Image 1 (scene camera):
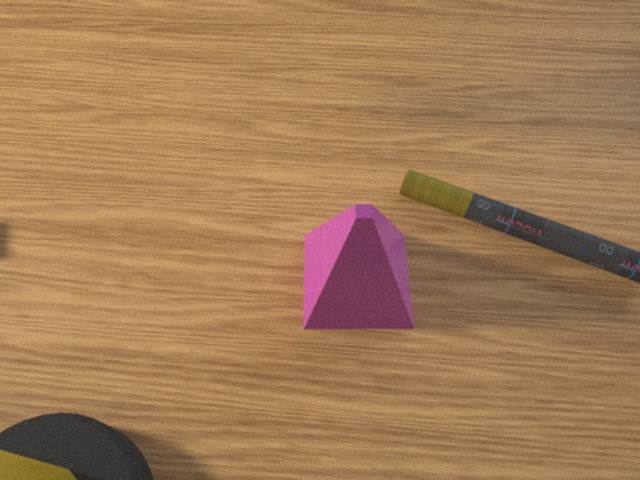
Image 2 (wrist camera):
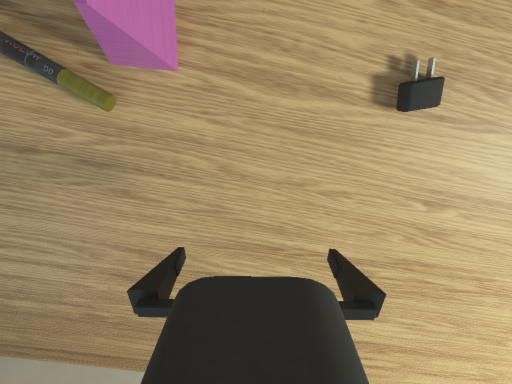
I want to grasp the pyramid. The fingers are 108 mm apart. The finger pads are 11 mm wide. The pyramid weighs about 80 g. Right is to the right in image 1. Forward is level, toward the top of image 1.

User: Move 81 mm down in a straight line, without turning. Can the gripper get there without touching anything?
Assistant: Yes.
